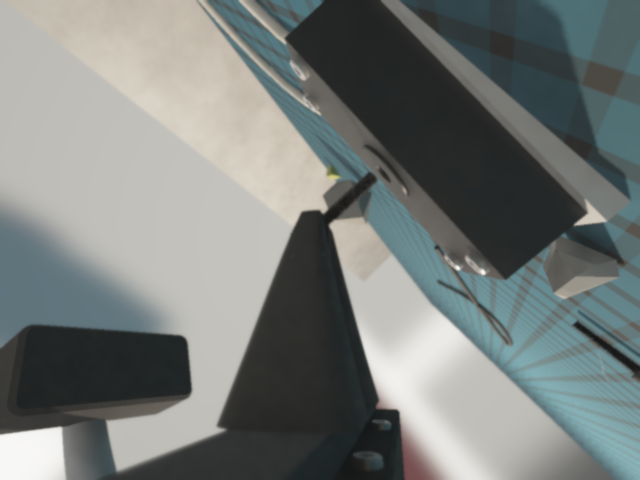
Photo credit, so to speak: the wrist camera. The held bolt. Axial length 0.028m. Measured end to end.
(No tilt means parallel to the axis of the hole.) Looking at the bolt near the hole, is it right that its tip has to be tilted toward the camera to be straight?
Yes

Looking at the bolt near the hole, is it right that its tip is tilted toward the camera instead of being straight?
No
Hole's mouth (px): [383, 173]
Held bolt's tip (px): [373, 176]
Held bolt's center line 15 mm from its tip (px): [333, 212]
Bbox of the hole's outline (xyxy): [376, 166, 389, 181]
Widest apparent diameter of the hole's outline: 20 px
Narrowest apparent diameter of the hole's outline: 4 px
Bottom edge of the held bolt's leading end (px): [377, 181]
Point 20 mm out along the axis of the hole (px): [329, 220]
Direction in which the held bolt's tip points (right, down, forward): [0.74, -0.67, 0.06]
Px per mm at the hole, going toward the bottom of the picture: 3.6
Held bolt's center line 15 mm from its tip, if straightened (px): [332, 212]
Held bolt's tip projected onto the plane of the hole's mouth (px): [381, 169]
